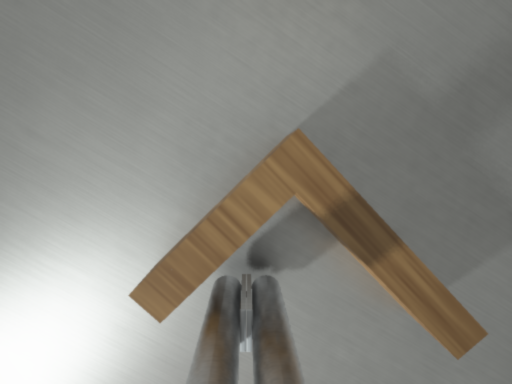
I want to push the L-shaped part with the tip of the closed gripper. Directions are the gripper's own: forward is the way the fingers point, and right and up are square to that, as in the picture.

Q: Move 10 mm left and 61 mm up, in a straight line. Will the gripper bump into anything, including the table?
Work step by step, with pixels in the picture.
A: Path of the gripper's tip: (246, 290) to (223, 152)
Height above the table: 10 mm to 10 mm
After 10 mm, a finger hits the L-shaped part at (211, 259).
Answer: Yes.

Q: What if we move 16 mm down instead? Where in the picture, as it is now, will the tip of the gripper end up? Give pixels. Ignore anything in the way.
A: (246, 324)

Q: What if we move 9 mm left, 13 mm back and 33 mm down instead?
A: (223, 382)

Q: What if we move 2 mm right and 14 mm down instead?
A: (251, 320)

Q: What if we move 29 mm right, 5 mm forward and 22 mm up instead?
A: (309, 239)
